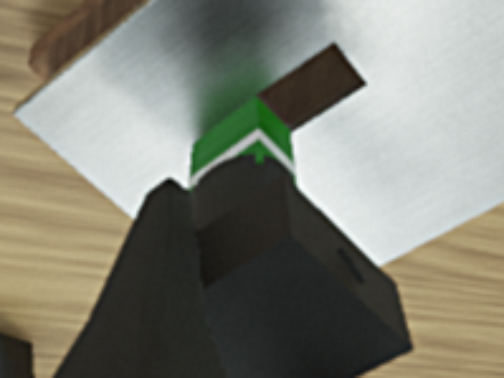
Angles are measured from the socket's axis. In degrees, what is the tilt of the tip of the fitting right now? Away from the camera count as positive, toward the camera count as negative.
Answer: +2°

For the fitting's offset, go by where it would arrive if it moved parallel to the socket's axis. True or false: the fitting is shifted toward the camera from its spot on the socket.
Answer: False

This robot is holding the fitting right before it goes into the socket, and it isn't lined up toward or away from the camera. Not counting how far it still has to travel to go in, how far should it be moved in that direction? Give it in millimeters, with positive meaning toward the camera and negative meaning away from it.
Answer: +8.8 mm

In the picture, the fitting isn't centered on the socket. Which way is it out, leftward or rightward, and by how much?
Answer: Leftward, 16.3 mm
